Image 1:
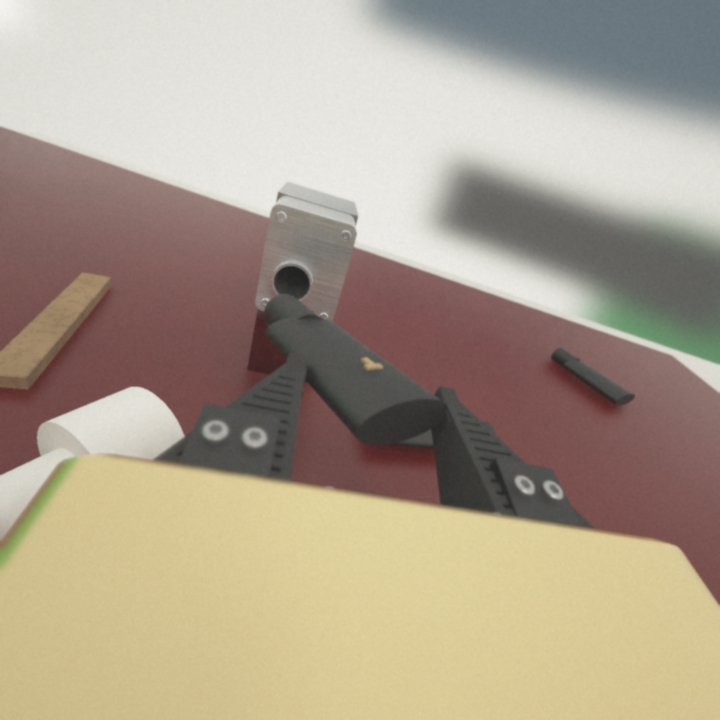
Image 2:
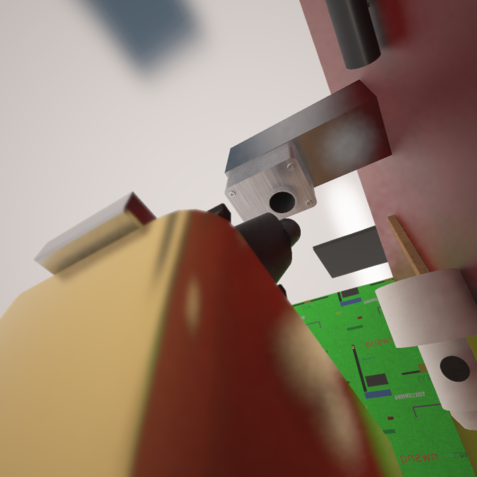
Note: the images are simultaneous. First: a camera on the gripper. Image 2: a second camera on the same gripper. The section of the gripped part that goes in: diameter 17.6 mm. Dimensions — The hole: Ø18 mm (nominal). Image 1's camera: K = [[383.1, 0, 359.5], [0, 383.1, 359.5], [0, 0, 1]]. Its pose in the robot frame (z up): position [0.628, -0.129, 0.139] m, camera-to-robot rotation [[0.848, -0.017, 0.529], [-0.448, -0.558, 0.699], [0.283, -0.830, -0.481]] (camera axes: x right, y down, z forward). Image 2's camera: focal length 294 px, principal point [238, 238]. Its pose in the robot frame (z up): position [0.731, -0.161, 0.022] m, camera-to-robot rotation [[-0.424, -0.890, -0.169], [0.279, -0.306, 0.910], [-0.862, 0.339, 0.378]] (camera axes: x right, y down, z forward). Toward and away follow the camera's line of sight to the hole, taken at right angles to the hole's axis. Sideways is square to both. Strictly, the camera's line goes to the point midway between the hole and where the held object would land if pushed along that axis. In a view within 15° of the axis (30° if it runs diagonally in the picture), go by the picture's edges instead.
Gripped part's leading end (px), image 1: [281, 311]
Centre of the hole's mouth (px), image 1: [292, 283]
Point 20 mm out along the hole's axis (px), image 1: [287, 297]
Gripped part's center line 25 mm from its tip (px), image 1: [307, 334]
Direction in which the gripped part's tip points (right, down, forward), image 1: [-0.56, -0.46, 0.69]
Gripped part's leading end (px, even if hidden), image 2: [287, 231]
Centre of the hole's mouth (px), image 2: [282, 202]
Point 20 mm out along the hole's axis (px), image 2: [283, 219]
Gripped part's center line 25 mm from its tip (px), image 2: [275, 241]
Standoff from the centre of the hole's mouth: 32.7 mm
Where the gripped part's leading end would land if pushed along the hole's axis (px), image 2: [285, 202]
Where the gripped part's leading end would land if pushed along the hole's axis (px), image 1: [289, 286]
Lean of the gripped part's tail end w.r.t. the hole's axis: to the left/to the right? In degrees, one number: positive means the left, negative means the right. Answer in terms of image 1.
-30
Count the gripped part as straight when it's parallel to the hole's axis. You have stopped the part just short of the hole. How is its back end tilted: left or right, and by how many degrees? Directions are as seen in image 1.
Right, 30°
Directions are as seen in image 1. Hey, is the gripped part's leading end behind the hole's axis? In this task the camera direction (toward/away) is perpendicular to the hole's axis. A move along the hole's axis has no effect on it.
Yes
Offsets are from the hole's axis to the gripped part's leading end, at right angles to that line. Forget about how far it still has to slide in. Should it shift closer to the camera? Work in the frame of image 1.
Yes
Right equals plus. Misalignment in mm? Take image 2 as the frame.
2.2 mm
